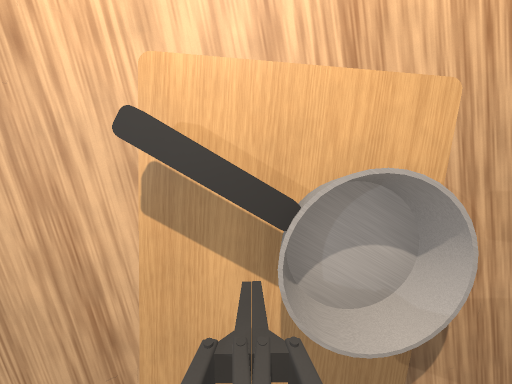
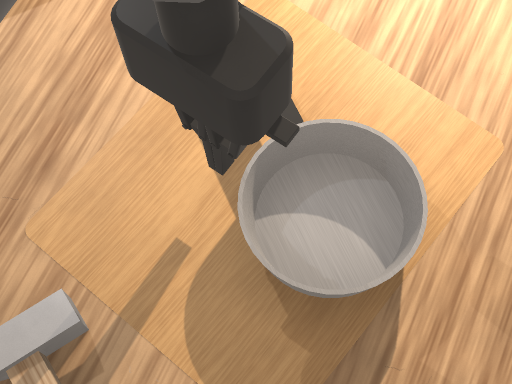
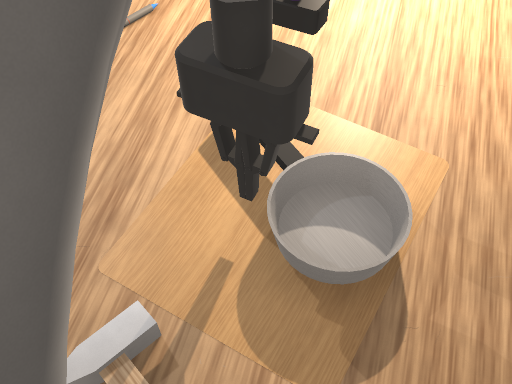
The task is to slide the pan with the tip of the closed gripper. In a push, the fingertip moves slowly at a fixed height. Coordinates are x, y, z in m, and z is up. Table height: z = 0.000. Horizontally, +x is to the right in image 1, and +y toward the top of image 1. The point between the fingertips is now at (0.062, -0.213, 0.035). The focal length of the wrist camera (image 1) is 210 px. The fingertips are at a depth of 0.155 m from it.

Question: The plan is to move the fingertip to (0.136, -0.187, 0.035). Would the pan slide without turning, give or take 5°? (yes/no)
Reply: yes
